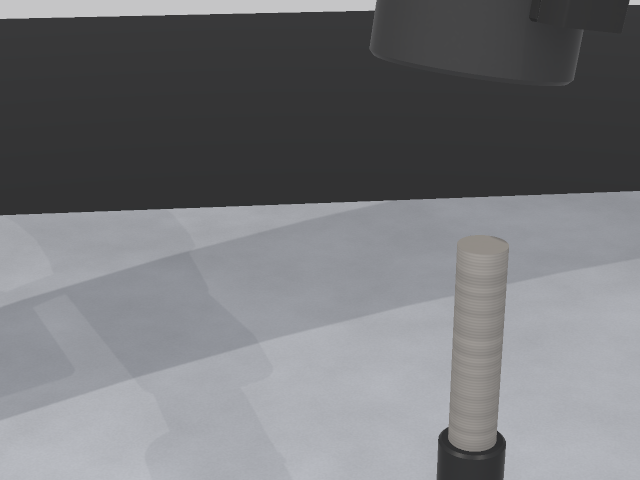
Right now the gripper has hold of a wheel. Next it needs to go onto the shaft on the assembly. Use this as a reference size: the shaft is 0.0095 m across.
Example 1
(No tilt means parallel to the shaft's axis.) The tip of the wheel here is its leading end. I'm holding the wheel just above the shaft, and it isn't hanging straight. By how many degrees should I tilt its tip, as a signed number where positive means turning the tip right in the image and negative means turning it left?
7°
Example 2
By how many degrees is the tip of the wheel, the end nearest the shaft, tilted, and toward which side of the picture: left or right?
7° to the left
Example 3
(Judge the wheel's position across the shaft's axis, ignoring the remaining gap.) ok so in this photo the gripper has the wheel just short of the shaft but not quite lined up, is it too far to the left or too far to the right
too far to the left
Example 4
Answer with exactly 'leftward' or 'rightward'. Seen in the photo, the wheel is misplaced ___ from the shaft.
leftward
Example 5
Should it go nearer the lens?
Yes
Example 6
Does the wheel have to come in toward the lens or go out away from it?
in
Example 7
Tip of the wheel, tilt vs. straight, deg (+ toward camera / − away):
8°
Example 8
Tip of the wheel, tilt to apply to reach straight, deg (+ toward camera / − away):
-8°
